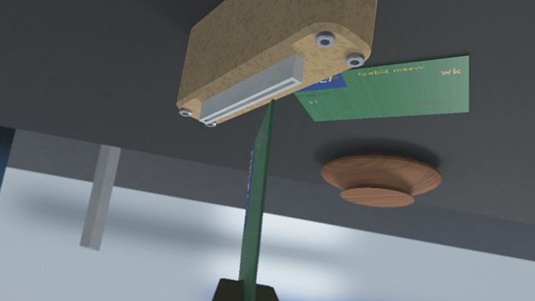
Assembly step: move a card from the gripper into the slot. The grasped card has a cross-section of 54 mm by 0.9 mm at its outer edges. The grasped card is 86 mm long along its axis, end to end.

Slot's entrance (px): (243, 104)
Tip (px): (260, 129)
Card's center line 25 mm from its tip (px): (252, 209)
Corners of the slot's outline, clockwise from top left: (203, 120), (290, 81), (294, 83), (207, 121)
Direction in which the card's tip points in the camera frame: [0.10, -0.99, 0.05]
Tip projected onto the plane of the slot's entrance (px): (269, 74)
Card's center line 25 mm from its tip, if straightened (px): (248, 207)

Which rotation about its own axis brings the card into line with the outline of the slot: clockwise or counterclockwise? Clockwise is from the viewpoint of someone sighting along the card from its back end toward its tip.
Clockwise

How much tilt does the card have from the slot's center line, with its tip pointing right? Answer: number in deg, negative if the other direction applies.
-3

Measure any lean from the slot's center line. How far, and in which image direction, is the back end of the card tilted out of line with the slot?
3° to the right

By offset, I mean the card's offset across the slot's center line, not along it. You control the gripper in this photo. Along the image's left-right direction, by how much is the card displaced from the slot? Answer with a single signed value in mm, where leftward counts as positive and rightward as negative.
-7.3 mm

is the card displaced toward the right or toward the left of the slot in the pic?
toward the right

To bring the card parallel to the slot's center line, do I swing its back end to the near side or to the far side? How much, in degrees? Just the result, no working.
6° to the near side

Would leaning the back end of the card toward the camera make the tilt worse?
No

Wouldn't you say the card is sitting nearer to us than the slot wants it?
Yes

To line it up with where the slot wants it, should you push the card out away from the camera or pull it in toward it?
Push out
